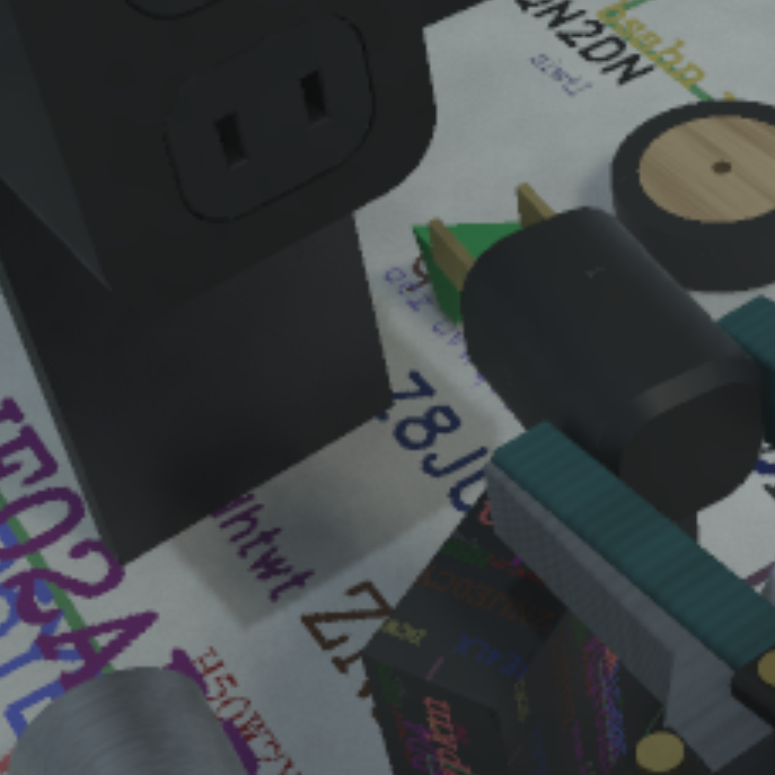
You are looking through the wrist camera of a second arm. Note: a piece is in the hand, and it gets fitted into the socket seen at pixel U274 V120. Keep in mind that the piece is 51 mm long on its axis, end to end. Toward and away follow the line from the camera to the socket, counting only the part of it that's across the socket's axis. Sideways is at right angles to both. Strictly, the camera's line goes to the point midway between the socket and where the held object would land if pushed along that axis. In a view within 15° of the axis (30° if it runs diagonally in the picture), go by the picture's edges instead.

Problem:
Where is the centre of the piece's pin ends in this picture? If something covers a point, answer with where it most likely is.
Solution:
(478, 219)

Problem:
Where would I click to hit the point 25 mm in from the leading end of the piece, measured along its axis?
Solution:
(576, 328)

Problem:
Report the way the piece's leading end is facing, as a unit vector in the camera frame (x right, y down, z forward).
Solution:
[-0.52, -0.59, 0.62]

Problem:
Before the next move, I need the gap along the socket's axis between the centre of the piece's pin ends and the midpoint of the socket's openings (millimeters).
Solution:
24.6

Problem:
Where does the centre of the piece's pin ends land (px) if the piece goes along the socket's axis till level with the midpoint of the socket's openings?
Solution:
(371, 132)

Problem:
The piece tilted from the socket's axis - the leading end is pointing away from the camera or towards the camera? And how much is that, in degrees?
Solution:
4° away

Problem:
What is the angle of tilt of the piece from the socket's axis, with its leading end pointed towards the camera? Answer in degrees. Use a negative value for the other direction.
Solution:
-4

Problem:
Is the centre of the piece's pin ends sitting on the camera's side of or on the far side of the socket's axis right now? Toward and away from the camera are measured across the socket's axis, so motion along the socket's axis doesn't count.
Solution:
far side

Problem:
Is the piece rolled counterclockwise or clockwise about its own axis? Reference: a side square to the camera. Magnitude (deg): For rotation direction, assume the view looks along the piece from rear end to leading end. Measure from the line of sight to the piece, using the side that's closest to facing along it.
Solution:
27° clockwise

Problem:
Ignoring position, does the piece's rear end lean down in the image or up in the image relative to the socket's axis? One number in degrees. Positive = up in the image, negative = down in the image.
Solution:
-7

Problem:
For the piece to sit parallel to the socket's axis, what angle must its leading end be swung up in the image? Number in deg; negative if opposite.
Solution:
-7
